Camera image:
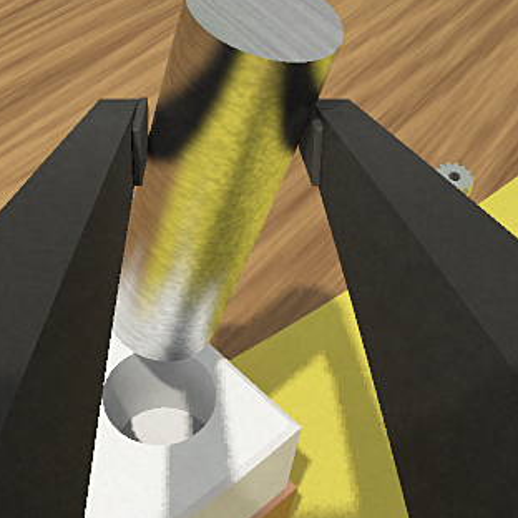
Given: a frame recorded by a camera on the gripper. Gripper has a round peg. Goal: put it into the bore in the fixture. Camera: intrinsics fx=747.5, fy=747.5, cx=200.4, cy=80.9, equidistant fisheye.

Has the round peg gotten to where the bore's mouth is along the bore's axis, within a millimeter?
no

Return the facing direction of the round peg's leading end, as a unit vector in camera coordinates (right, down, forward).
[-0.23, 0.76, 0.61]

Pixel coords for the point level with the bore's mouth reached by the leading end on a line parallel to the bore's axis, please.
(164, 357)

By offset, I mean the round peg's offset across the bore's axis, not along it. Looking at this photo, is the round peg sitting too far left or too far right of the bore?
It's sitting too far right.

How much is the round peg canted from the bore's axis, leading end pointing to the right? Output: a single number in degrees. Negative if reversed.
-13

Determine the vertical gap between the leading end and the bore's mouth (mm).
19

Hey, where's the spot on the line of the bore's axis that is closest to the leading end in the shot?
(155, 354)

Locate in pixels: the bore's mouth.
(159, 395)

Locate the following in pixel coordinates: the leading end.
(161, 313)

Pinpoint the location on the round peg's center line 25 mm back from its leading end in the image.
(184, 248)

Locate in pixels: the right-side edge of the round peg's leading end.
(215, 316)

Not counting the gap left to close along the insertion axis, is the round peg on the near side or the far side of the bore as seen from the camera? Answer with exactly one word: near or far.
far

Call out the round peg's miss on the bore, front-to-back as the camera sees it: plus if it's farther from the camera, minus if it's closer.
+11 mm

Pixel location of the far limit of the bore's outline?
(155, 348)

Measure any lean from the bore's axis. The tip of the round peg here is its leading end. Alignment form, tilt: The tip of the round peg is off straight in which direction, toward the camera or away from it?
The tip is off straight by 3° away from the camera.

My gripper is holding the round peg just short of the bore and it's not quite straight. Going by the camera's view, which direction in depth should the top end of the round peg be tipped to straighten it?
Away from the camera

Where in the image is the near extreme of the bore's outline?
(163, 445)
